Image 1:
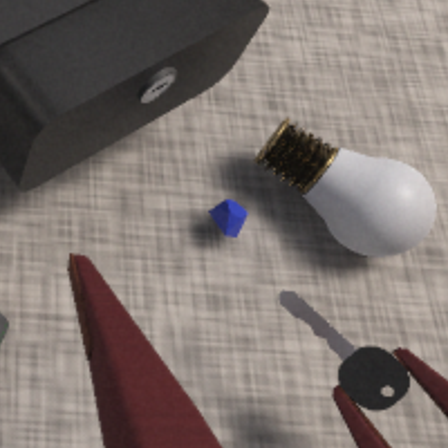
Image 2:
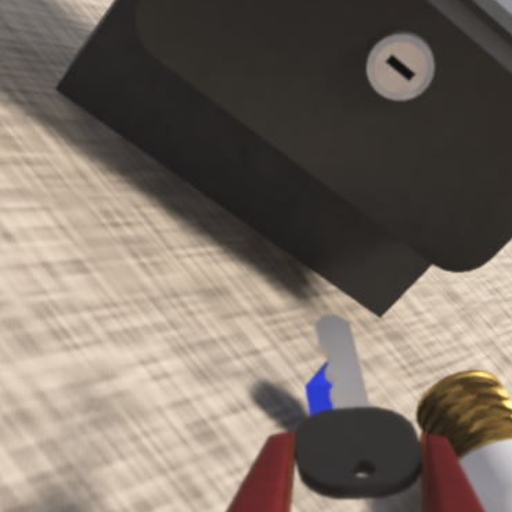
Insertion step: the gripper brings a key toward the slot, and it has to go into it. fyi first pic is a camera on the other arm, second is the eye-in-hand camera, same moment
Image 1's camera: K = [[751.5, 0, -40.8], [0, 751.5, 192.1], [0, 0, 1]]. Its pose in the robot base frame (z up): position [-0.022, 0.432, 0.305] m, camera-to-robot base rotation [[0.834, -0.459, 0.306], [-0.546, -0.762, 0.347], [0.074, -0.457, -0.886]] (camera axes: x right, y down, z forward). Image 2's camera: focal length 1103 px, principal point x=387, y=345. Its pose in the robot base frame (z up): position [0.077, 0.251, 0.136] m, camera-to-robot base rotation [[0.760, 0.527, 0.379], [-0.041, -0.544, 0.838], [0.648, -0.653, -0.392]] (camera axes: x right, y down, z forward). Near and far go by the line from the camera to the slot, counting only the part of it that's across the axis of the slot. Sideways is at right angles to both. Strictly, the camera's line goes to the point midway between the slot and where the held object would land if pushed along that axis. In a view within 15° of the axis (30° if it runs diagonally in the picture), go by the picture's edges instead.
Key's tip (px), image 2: x=329, y=318
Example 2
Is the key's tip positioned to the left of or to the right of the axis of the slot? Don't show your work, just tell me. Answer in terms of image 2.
Left
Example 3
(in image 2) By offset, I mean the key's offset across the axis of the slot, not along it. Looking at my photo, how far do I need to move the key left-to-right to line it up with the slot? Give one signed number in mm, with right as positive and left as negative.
+19.3 mm
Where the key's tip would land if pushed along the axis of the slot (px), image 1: x=138, y=126
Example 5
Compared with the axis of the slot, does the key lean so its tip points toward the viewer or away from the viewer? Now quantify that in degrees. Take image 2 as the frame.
1 degree toward
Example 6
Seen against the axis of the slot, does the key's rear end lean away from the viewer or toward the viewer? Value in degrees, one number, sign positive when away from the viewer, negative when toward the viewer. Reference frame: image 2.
1
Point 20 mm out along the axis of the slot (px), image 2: x=404, y=96
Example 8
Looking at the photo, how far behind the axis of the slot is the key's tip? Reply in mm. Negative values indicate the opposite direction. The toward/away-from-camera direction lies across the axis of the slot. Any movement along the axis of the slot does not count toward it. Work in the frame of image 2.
20.5
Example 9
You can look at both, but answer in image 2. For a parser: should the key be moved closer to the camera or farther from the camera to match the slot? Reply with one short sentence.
It should be moved closer to the camera.
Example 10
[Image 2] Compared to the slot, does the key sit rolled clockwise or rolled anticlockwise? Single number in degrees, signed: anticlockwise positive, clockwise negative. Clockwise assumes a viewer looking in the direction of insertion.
39
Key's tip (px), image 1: x=280, y=292
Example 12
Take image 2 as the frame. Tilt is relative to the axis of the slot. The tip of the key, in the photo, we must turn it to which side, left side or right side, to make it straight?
right
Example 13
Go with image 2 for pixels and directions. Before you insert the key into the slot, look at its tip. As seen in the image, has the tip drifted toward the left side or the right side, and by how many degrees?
The left side, 7 degrees
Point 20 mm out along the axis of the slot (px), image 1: x=193, y=125
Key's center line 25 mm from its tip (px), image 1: x=335, y=342
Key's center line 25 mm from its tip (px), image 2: x=345, y=393
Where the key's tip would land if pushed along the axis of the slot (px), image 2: x=330, y=149
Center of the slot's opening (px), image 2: x=400, y=67
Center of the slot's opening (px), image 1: x=159, y=87
